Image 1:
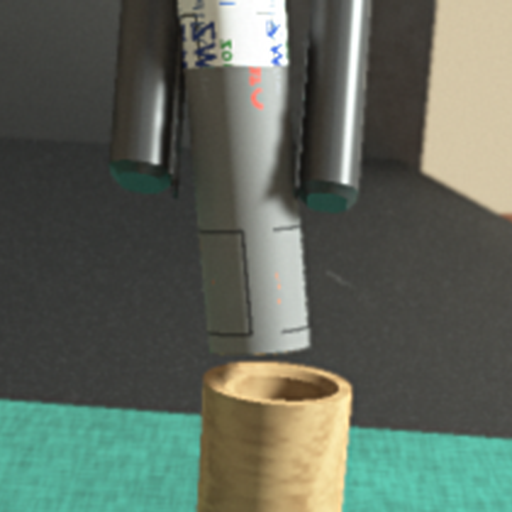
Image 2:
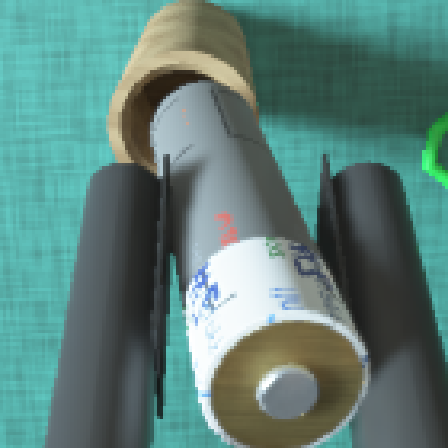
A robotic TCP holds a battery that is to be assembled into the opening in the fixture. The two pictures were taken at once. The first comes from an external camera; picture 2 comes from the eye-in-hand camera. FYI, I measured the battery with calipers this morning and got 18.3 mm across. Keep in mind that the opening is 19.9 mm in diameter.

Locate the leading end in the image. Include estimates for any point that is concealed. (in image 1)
(259, 349)

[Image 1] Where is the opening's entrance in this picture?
(277, 382)

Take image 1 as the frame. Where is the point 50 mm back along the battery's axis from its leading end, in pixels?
(236, 69)

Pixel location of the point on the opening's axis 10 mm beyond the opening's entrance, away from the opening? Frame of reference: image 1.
(281, 331)

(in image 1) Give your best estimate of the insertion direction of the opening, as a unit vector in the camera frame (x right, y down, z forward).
[-0.13, 0.92, 0.36]

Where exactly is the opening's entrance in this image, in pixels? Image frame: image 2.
(183, 125)

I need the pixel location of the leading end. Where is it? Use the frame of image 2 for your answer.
(203, 129)

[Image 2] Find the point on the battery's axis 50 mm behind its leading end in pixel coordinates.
(259, 301)

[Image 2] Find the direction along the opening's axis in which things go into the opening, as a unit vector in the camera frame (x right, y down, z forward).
[-0.01, -0.17, 0.98]

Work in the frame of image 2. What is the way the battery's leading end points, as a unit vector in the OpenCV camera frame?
[-0.16, -0.31, 0.94]

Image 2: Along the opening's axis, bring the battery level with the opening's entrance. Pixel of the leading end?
(204, 120)

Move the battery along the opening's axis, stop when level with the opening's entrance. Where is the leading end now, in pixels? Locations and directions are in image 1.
(257, 382)

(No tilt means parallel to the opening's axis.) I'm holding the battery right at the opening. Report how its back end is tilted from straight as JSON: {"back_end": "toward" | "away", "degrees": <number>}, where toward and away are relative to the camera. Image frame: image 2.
{"back_end": "away", "degrees": 7}

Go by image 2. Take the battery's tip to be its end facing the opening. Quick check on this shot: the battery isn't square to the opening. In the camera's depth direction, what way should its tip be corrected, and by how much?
Away from the camera, 7°

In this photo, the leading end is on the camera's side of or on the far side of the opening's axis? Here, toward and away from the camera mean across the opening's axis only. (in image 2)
camera's side

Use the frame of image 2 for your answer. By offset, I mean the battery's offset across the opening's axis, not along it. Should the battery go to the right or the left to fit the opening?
It should go to the left.

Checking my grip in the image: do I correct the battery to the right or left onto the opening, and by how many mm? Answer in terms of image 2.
Left, 3.6 mm

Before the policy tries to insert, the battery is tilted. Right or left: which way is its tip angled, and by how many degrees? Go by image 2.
Left, 9 degrees

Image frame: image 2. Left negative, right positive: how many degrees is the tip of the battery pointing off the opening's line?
-9°
